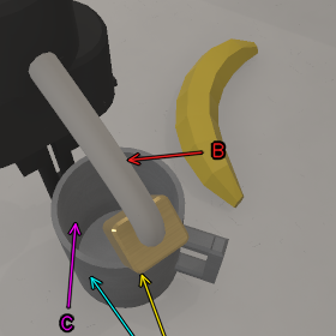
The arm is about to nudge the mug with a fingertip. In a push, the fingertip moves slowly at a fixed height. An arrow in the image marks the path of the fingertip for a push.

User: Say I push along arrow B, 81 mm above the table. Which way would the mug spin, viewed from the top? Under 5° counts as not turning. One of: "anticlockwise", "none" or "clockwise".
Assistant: anticlockwise
